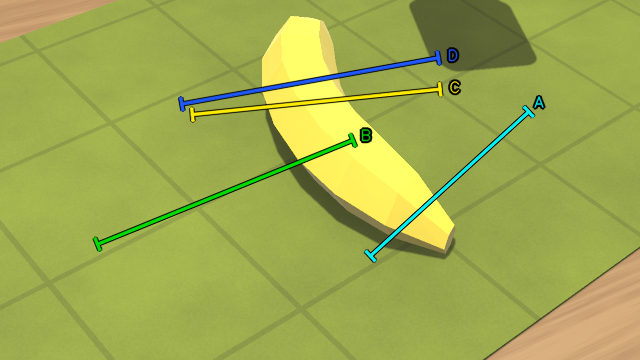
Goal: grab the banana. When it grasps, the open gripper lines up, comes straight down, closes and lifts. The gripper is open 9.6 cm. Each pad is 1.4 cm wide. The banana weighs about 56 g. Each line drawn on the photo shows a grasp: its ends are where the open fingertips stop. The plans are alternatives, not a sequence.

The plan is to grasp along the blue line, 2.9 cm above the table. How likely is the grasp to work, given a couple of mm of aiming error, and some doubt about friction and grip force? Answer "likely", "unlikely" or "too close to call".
unlikely

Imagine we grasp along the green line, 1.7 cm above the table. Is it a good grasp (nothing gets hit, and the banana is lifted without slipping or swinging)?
No.

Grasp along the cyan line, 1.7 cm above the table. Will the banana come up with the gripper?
No.
